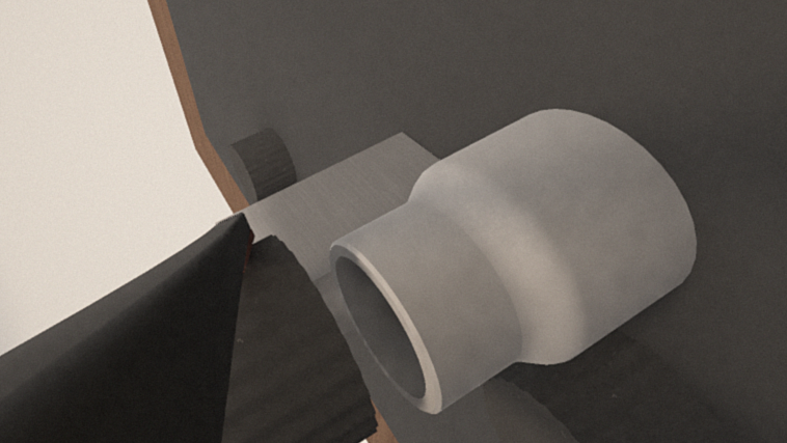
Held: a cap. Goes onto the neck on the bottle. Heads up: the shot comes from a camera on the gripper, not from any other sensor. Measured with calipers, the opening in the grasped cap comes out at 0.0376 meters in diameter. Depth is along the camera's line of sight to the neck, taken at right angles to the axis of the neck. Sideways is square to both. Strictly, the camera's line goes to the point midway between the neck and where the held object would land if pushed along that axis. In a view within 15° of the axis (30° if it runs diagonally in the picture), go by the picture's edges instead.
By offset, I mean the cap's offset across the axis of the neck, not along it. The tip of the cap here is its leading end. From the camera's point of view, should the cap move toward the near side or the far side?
Toward the near side.
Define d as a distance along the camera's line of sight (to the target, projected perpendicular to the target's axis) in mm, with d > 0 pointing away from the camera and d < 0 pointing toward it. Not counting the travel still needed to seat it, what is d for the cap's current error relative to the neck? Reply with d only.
2.6
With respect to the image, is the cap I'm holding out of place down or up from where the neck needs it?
up
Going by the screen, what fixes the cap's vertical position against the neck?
Bring it lower
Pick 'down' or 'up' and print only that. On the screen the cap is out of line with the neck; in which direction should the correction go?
down
